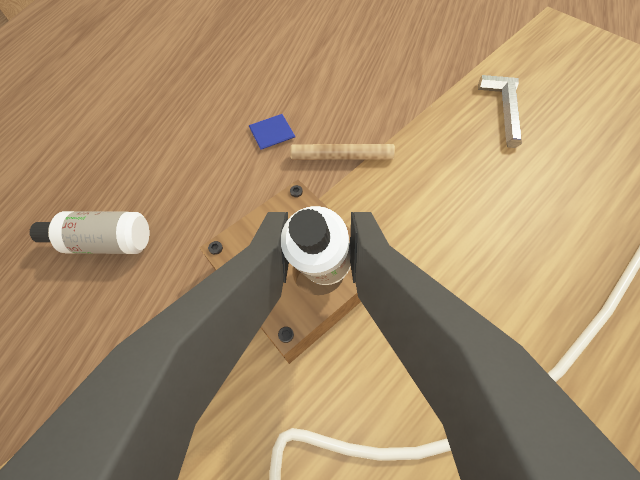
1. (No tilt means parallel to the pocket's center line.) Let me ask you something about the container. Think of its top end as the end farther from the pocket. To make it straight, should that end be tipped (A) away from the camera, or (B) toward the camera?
A

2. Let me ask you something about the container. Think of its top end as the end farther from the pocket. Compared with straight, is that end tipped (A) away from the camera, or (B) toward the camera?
B

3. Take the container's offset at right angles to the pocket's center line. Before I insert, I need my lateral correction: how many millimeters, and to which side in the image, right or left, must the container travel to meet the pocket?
3.5 mm, left

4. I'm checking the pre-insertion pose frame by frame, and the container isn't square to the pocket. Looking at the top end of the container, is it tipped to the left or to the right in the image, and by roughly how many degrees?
To the left, about 6°

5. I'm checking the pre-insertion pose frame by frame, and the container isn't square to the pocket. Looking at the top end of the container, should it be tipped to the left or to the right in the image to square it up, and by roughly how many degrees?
To the right, about 6°

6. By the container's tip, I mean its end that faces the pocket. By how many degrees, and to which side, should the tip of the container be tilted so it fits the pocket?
6° to the left
